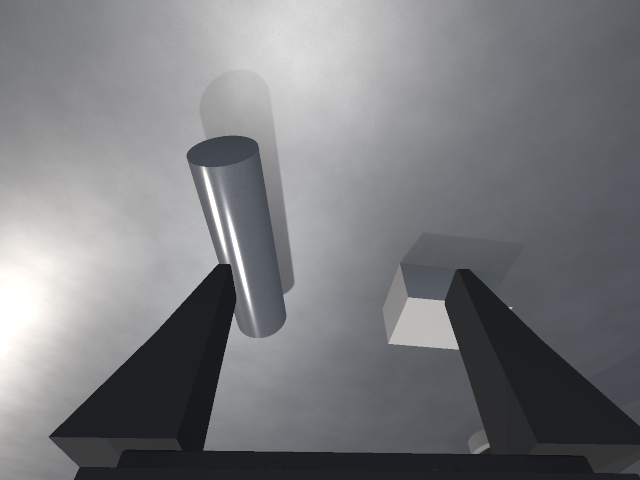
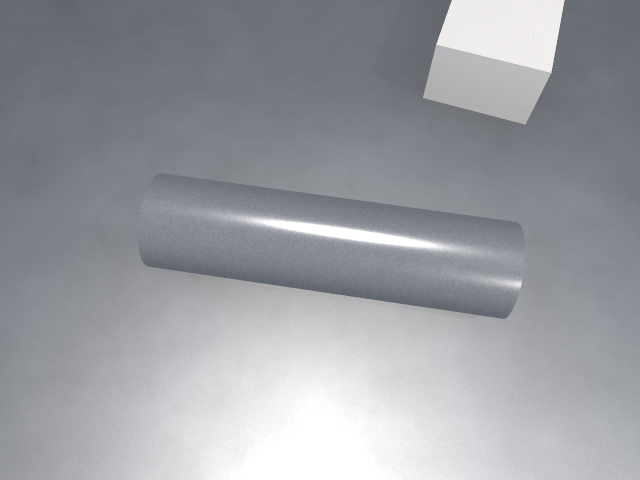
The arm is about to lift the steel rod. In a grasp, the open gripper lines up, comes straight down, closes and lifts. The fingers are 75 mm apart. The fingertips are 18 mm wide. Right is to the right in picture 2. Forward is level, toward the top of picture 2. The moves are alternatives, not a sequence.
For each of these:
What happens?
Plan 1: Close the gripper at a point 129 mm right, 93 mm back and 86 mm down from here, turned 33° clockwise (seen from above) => It slips out of the fingers as they lift.
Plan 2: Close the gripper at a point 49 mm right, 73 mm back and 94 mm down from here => It slips out of the fingers as they lift.
